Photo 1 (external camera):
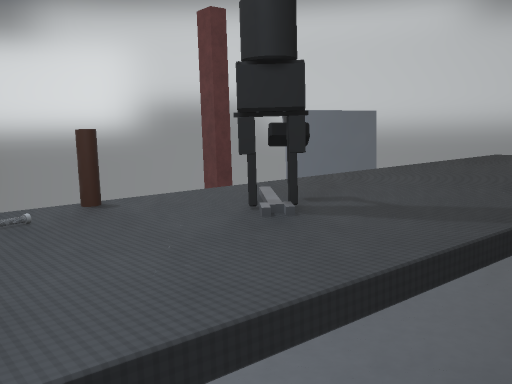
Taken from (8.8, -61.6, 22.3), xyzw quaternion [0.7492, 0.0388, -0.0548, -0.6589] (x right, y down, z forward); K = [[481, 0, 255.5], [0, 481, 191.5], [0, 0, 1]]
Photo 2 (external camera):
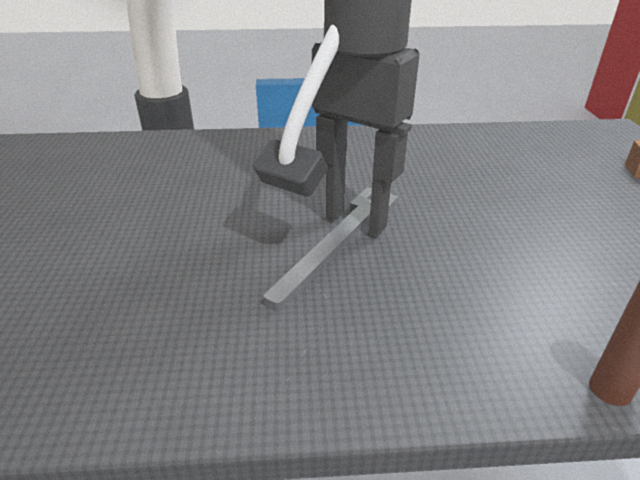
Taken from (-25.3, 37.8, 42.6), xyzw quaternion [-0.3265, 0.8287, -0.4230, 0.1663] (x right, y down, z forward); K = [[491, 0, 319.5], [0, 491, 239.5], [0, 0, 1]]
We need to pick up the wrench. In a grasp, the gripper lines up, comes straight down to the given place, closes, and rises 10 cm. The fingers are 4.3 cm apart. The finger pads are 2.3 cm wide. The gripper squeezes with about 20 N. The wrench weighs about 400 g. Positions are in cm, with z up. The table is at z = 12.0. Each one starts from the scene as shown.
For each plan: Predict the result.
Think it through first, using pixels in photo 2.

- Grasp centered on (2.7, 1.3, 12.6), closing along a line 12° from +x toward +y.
Open fingertips: (342, 211) and (376, 223)
Their height above the table: 0.6 cm
Way in: clear.
The fingers overlap it by 0.5 cm from their tips.
Width at the pads: 1.8 cm
Once gripped, the pads press on it head-on.
Weight: about 400 g
Center of mass: (339, 237), 4.3 cm horizontally from the middle of where it's gripped
The pads can hold that.
Answer: It's held firmly, and lifts cleanly.

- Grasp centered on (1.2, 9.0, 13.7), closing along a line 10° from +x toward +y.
Open fingertips: (304, 237) and (341, 252)
Their height above the table: 1.7 cm
Way in: clear.
Between the pads: nothing. They close 0.6 cm short of it.
Answer: The fingers miss it, and close on air.

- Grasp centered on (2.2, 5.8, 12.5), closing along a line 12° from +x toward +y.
Open fingertips: (319, 230) and (354, 243)
Their height above the table: 0.5 cm
Way in: clear.
The fingers overlap it by 0.6 cm from their tips.
Width at the pads: 1.8 cm
Once gripped, the pads press on it head-on.
Weight: about 400 g
Center of mass: (339, 237), 0.1 cm horizontally from the middle of where it's gripped
The pads can hold that.
Answer: It's held firmly, and lifts cleanly.
